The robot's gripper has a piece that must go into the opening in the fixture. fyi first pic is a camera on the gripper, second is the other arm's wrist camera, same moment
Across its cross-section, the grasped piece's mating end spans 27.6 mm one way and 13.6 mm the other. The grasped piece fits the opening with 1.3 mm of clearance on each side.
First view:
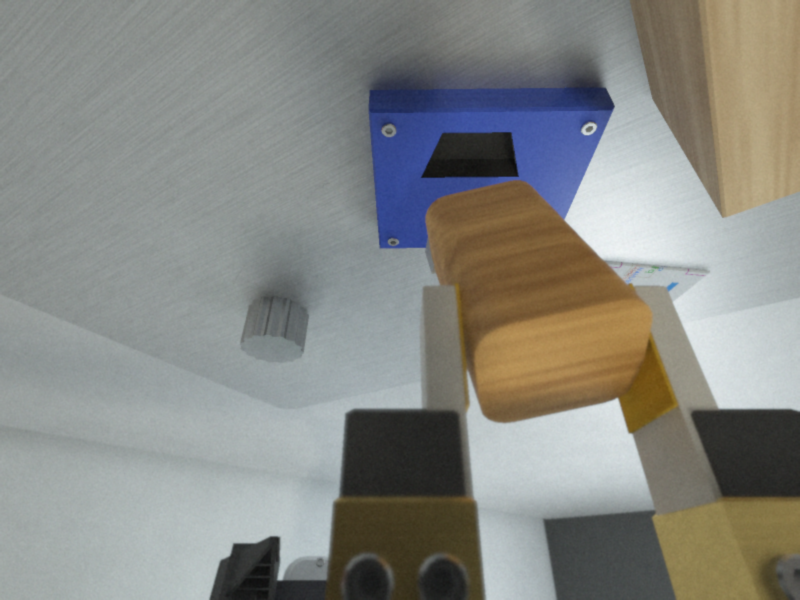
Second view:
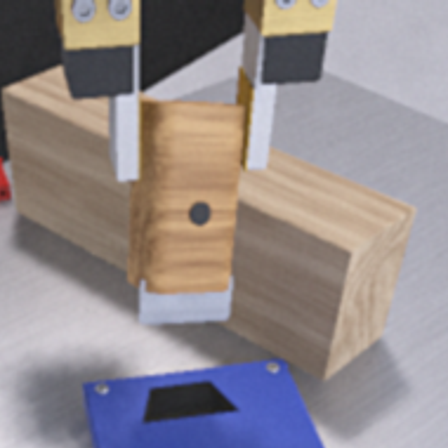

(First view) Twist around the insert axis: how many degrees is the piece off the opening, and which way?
9°, counterclockwise

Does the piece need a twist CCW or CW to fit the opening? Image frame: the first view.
It needs a 9° twist CW.

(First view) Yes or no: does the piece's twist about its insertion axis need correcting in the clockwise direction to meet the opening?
Yes

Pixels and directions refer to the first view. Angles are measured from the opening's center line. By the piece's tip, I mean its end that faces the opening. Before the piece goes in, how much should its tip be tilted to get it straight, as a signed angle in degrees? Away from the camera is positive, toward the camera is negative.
-18°

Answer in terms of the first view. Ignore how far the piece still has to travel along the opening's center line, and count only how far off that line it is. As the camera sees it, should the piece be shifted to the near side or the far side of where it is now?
the far side

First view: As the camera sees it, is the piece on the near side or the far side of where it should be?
the near side

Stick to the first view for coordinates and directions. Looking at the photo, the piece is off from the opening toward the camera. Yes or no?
Yes

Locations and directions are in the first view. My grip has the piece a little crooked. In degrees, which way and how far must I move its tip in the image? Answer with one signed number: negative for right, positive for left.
-11°

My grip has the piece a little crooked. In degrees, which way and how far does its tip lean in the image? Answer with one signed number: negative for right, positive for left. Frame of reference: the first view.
11°

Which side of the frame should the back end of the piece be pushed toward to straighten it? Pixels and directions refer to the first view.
Left

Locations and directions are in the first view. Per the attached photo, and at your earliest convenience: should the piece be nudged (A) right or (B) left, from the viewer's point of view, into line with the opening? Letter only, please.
A

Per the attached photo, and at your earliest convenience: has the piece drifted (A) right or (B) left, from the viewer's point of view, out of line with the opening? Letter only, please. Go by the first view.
B
